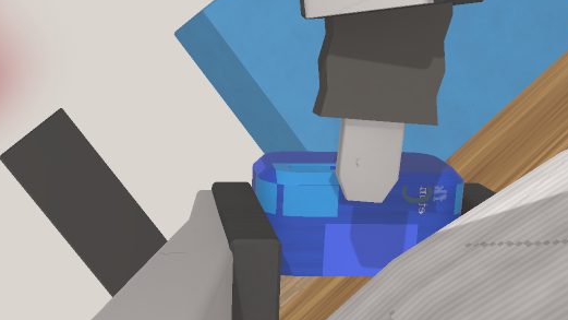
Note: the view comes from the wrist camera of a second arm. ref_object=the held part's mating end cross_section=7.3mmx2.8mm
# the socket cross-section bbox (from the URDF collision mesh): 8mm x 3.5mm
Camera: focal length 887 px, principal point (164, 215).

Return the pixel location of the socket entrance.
(315, 167)
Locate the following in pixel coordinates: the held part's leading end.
(363, 200)
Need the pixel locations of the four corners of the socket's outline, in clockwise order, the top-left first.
(288, 164), (338, 164), (343, 169), (291, 169)
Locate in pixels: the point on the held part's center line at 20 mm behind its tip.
(383, 36)
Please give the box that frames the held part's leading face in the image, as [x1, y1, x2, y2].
[344, 197, 382, 202]
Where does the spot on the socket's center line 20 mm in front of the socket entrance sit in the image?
(322, 36)
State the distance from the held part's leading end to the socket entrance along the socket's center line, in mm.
2.1 mm
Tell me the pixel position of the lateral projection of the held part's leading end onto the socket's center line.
(315, 154)
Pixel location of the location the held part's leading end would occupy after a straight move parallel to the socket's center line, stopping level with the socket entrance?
(362, 216)
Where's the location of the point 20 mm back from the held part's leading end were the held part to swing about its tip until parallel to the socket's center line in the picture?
(374, 36)
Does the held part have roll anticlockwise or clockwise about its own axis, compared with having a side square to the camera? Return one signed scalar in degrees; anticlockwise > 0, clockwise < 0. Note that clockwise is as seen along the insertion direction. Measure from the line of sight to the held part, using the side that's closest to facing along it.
13
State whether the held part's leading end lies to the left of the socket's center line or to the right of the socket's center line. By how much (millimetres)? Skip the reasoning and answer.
Right, 6.8 mm
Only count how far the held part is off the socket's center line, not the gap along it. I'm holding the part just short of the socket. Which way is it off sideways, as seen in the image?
Right.
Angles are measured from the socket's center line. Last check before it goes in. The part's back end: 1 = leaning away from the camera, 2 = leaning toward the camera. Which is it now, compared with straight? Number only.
1
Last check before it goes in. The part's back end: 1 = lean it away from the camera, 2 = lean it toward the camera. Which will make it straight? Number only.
2
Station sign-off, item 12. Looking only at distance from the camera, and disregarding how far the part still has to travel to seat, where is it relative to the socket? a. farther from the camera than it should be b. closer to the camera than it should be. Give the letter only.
b
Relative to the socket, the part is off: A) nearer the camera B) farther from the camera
A
